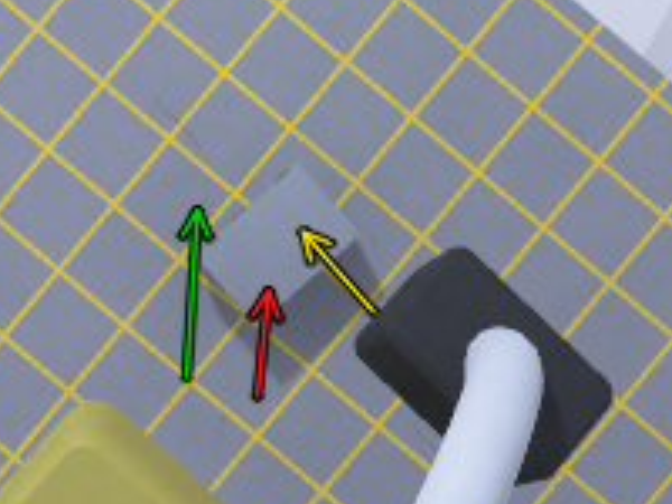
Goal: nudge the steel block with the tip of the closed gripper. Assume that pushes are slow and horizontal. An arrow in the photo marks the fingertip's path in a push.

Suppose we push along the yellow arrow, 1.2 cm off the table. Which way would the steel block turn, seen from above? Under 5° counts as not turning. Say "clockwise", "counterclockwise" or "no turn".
counterclockwise
